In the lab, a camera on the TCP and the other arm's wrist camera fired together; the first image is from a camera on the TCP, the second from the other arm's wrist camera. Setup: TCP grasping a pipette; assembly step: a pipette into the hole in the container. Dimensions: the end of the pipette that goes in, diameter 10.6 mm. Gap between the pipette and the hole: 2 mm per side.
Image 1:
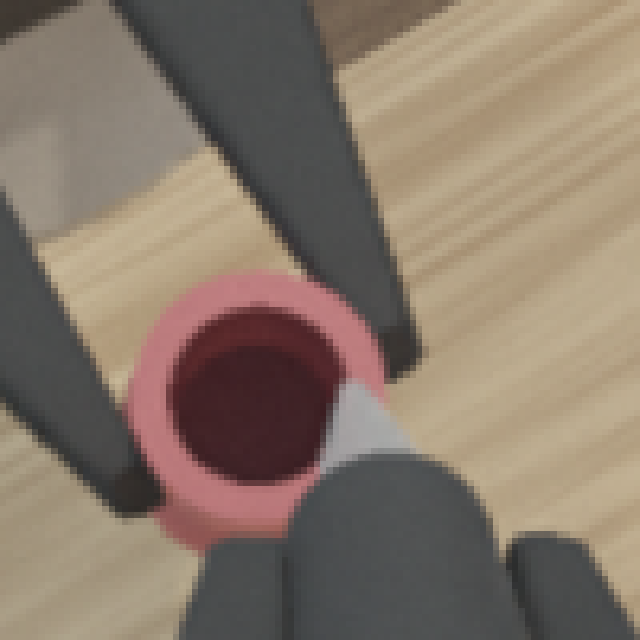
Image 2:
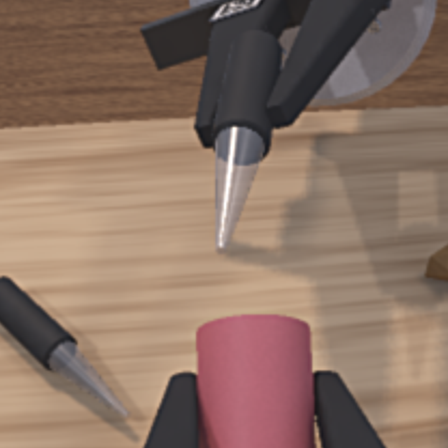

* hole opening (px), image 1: (258, 395)
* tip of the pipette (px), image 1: (354, 394)
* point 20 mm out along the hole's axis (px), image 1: (262, 372)
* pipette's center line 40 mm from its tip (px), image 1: (398, 600)
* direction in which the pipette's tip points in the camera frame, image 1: [0.00, -0.13, 0.99]
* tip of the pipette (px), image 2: (220, 250)
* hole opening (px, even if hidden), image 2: (253, 331)
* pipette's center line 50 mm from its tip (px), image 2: (249, 94)
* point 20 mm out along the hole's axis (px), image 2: (250, 228)
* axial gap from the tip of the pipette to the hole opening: 0.0174 m
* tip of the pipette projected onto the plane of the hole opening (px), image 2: (222, 338)
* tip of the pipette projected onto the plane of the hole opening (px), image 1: (343, 412)

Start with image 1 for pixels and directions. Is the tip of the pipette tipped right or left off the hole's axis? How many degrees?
left, 1 deg

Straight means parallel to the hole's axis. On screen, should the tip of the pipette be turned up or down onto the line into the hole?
down

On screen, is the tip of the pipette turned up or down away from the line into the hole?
up

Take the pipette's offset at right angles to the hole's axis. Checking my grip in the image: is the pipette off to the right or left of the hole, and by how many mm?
Right, 6.8 mm

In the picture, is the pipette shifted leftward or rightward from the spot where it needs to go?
It's shifted rightward.

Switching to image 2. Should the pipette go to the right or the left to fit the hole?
It should go to the right.

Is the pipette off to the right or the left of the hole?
It's off to the left.

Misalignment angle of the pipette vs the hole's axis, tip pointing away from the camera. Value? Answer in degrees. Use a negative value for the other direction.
-21

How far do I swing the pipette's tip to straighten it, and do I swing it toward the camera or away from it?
21°, away from the camera
